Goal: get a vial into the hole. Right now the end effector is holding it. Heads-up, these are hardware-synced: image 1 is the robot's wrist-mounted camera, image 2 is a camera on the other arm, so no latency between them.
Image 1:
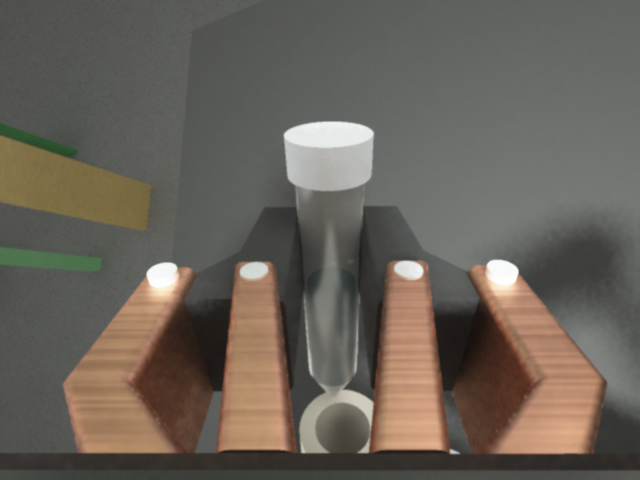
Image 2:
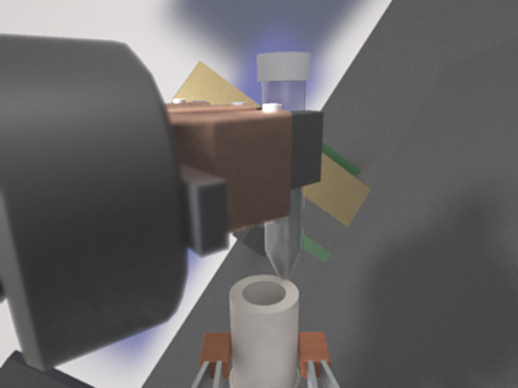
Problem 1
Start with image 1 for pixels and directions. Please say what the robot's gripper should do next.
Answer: Move the vial 0.0030 m to the right and 0.0123 m toward the viewer. Then guide it straight in.
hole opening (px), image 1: [342, 427]
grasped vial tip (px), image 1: [333, 391]
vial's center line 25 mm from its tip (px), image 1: [332, 340]
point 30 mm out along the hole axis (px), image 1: [343, 363]
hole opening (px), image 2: [264, 292]
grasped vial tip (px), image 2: [284, 278]
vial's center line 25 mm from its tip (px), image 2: [284, 221]
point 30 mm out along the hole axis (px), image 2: [263, 219]
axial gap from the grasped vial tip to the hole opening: 0.0002 m
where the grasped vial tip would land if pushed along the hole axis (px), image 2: [284, 279]
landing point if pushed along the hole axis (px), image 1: [333, 392]
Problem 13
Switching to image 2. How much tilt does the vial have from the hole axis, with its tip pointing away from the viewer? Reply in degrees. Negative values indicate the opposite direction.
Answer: 0
